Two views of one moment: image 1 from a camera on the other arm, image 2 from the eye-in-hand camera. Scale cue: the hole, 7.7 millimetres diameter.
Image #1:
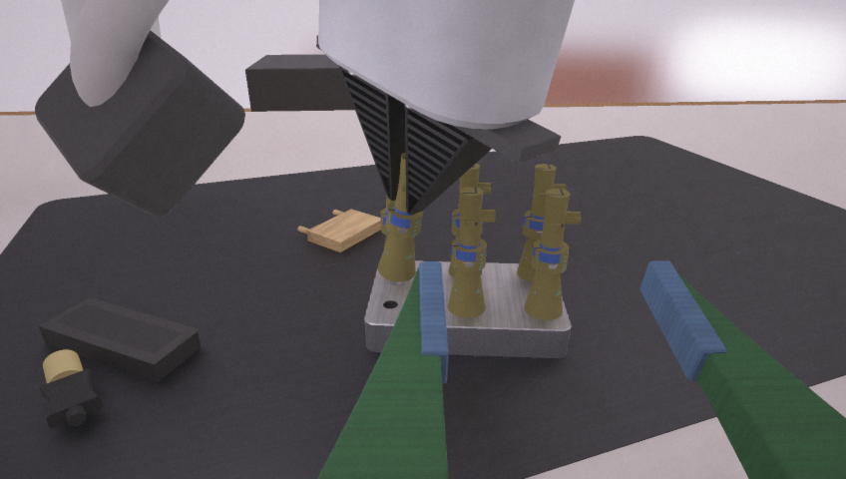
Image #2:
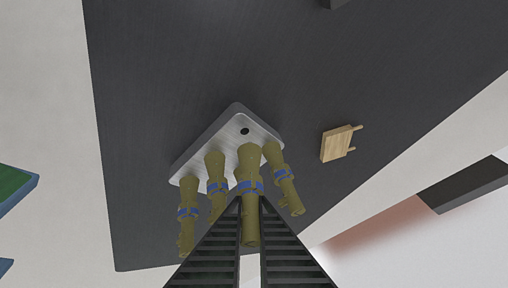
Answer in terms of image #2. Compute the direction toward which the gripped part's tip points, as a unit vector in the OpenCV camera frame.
[-0.02, -0.69, 0.73]

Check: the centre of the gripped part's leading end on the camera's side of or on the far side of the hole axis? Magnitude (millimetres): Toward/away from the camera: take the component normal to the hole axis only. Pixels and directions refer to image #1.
4.1 mm to the far side

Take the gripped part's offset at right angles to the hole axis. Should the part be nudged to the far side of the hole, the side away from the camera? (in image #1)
No

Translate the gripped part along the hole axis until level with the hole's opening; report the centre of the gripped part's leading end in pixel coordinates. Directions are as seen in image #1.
(395, 300)

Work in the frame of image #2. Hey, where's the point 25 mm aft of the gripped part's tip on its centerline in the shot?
(249, 169)

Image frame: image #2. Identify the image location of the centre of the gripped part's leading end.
(249, 144)

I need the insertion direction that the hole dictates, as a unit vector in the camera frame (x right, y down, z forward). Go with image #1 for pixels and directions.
[0.00, 0.89, 0.45]

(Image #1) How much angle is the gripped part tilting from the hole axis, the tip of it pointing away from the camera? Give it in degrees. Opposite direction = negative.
+9

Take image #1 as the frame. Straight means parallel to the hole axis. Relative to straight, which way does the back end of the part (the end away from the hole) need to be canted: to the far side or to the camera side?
Far side

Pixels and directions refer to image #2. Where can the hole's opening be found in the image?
(244, 131)

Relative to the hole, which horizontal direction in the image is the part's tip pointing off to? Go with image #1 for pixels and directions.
Left

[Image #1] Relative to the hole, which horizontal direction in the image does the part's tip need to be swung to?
Right

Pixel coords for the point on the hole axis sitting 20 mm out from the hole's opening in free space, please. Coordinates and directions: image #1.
(389, 271)

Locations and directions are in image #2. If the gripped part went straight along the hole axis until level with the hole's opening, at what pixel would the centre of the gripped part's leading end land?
(246, 135)

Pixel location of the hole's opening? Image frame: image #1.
(390, 304)

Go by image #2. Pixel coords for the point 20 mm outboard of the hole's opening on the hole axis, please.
(250, 148)

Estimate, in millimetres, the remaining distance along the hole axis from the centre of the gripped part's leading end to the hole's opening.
11.4 mm

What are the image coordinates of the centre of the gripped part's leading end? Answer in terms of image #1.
(395, 281)

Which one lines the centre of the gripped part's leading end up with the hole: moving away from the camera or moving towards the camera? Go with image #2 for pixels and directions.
Towards

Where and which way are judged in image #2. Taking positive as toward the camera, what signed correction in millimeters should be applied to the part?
+4.9 mm
